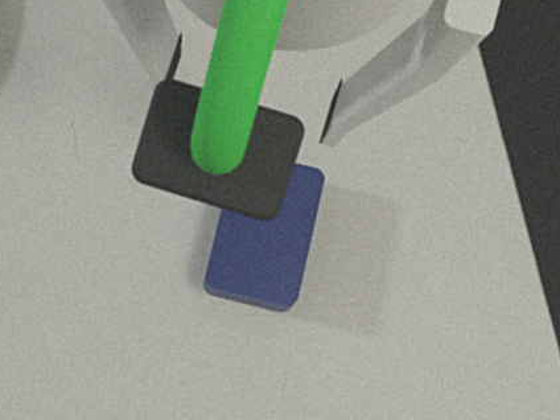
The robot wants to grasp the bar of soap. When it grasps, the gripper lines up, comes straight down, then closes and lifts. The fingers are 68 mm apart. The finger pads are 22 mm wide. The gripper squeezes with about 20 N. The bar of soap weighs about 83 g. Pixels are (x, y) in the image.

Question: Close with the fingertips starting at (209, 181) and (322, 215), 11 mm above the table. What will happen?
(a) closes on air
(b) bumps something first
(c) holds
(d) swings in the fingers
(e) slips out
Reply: c
